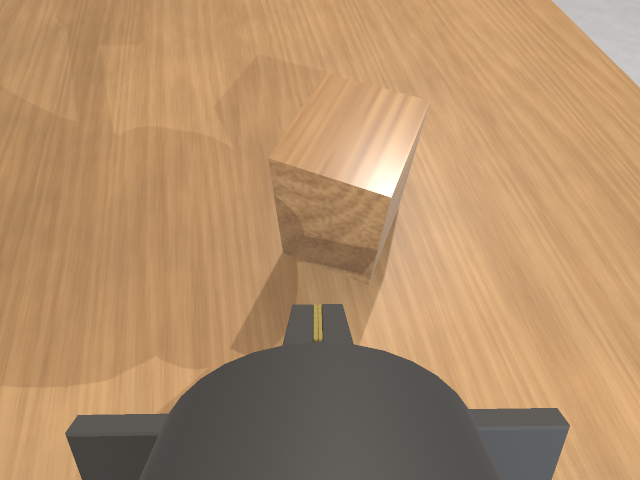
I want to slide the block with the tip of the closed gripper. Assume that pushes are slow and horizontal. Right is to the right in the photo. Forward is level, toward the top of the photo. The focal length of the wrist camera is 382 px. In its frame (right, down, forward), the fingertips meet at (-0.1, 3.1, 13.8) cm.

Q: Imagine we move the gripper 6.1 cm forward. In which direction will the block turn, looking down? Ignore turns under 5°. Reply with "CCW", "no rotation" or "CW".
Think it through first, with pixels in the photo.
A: The push goes from (317, 325) to (318, 193).
In the photo, it goes mostly up.
The center of mass is at (348, 185). Projected to the push's height, it's at (350, 165).
The push's line passes left of the center of mass.
Pushing up, left of the center of mass, turns it clockwise.
Answer: CW

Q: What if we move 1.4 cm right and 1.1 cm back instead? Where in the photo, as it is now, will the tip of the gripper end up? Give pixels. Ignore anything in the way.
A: (358, 355)

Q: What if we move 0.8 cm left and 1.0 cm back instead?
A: (293, 354)

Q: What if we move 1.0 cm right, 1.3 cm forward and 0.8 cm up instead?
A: (345, 282)

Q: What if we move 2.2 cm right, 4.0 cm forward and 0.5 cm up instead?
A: (372, 225)

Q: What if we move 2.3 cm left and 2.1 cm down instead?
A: (261, 342)
